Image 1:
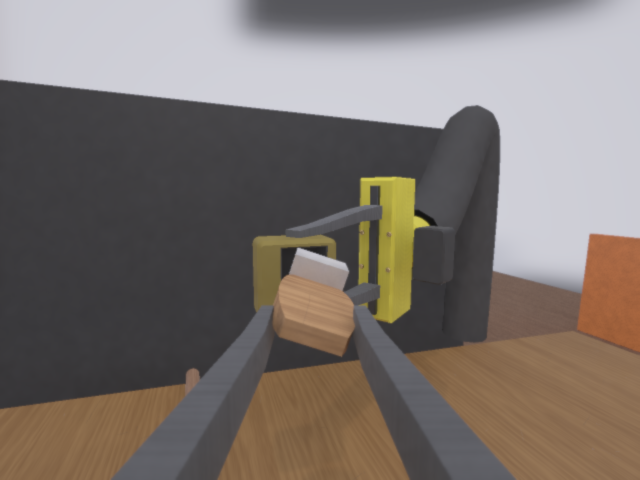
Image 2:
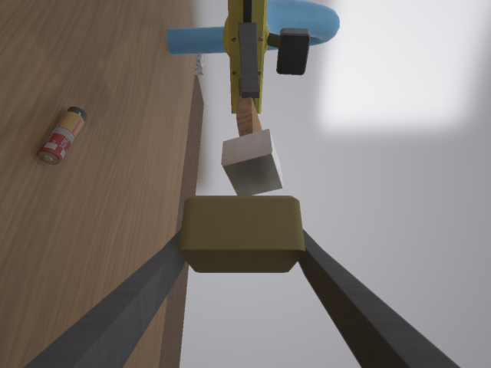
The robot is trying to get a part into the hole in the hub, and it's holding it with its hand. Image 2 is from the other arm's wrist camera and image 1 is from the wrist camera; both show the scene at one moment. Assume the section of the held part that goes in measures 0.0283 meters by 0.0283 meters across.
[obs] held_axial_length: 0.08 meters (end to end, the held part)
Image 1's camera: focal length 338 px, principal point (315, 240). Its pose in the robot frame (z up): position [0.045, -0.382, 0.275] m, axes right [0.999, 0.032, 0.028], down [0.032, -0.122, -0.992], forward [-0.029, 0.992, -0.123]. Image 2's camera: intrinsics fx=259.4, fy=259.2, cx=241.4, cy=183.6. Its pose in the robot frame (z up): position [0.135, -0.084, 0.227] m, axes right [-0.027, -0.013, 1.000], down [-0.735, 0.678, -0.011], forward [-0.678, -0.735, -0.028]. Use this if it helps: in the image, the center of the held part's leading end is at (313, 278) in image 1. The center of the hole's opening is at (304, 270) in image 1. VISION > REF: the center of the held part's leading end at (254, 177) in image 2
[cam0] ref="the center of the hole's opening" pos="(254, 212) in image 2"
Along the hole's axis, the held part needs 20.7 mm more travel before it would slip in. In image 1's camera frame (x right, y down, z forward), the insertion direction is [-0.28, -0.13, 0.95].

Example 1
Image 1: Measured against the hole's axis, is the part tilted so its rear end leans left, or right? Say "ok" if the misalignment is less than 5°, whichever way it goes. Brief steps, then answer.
Tip at (313, 278)
50 mm back along its center line: (313, 307)
If it were straight, that would be at (346, 305)
The difference has a component of 31.0 px left
At about 2.21 px/mm, that's 31.0 / 2.21 = 14.0 mm
Its rear end leans asin(14.0 / 50) = 16° that way, so its tip points right
=> Left
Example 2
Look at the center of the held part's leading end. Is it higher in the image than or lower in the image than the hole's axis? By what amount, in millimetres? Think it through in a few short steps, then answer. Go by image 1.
Tip at (313, 278), hole at (304, 270)
Gap along the axis ≈ 20.7 mm
Pushed straight in, it lands at (304, 270)
Its miss has a component of 0.1 px up in the image
Scale that way ≈ 1.55 px/mm
Offset = 0.1 / 1.55 = 0.1 mm
=> Higher, 0.1 mm
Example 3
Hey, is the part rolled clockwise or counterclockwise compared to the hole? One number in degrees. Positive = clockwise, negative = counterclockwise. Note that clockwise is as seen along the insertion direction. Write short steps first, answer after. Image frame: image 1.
Across its tip, its midline runs from (291, 270) to (335, 285)
Matched to the hole, that would run from (290, 278) to (337, 278)
So it's rolled about 18° clockwise
=> 18
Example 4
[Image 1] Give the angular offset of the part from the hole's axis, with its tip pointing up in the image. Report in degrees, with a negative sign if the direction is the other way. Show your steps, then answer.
Tip at (313, 278)
50 mm back along its center line: (313, 307)
If it were straight, that would be at (346, 305)
The difference has a component of 0.4 px down in the image
At about 2.24 px/mm, that's 0.4 / 2.24 = 0.2 mm
Its rear end leans asin(0.2 / 50) = 0° that way
=> 0
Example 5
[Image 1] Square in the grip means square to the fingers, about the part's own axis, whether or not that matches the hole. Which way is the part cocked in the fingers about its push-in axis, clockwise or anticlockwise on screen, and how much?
clockwise, 18°
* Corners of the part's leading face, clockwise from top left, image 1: (298, 248), (343, 263), (328, 306), (284, 292)
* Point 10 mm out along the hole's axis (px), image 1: (308, 274)
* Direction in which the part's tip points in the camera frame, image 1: [0.00, -0.14, 0.99]
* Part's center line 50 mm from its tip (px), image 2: (251, 128)
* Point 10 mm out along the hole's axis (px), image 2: (254, 194)
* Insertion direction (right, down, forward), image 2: [0.00, 0.88, -0.48]
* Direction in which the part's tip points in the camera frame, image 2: [0.00, 0.70, -0.71]
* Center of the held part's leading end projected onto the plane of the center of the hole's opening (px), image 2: (254, 212)
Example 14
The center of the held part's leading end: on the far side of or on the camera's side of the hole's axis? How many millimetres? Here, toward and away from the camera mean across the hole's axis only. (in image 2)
0.0 mm
